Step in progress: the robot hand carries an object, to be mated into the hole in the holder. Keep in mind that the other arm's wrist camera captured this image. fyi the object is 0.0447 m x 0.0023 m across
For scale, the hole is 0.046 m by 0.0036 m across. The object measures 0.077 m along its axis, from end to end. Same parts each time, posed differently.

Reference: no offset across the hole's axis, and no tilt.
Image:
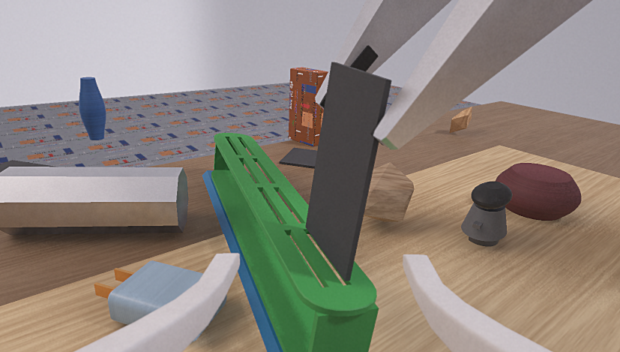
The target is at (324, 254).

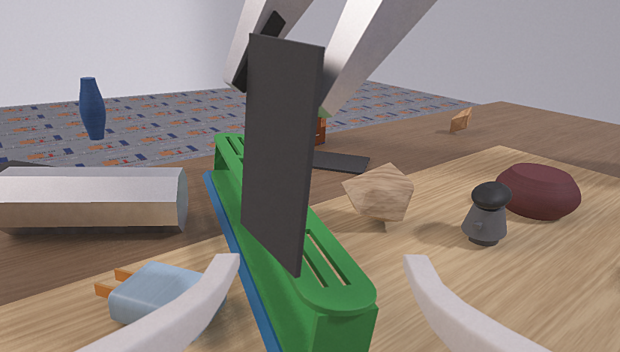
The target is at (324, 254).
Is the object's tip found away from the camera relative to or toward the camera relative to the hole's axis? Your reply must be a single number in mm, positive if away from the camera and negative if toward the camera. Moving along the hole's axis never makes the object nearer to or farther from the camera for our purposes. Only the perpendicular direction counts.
-17
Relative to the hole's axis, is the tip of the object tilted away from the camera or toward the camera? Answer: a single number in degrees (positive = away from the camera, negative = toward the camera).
1
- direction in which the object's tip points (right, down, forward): [-0.10, 0.93, 0.36]

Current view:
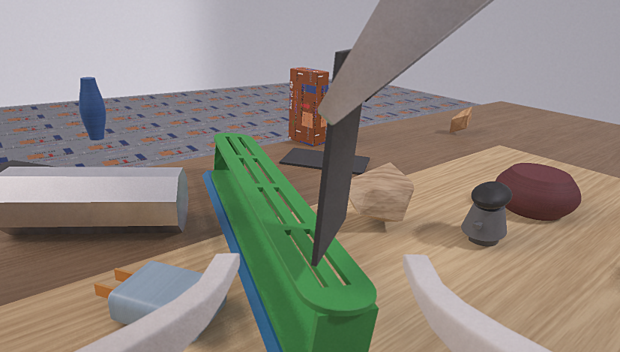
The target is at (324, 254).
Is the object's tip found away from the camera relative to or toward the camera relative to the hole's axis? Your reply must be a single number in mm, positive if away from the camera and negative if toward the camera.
-3
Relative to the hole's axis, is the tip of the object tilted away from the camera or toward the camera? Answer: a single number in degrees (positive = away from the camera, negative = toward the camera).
2
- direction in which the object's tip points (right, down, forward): [-0.10, 0.92, 0.37]

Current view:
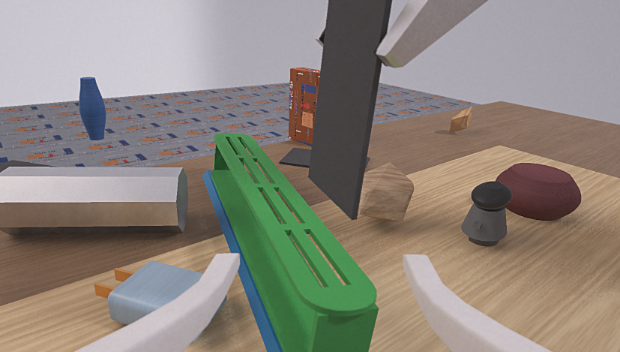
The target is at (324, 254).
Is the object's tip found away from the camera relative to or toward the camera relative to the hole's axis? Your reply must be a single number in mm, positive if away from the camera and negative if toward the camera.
-1
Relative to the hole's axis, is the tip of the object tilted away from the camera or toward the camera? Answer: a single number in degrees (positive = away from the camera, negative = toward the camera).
0
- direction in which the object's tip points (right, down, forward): [-0.11, 0.94, 0.33]

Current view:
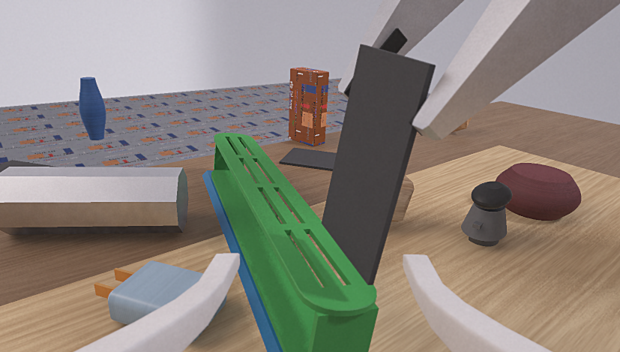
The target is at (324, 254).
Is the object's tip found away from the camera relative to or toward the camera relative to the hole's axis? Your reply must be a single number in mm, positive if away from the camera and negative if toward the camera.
-11
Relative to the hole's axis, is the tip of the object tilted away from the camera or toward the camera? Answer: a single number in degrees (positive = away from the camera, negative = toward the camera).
1
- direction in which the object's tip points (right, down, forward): [-0.18, 0.91, 0.36]

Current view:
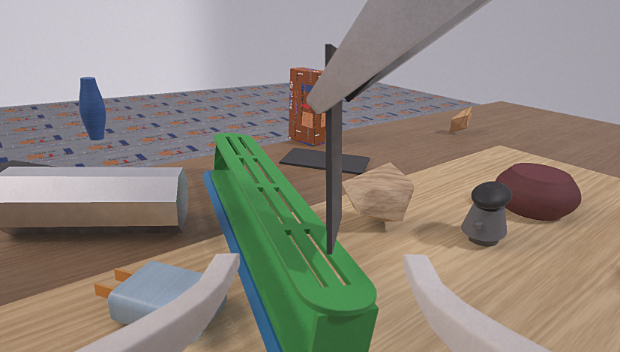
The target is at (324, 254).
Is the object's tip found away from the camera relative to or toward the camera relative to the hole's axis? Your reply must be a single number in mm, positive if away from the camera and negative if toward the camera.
4
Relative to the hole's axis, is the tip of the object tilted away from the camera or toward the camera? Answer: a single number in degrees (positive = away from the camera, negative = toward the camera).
-5
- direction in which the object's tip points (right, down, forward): [0.02, 0.97, 0.24]
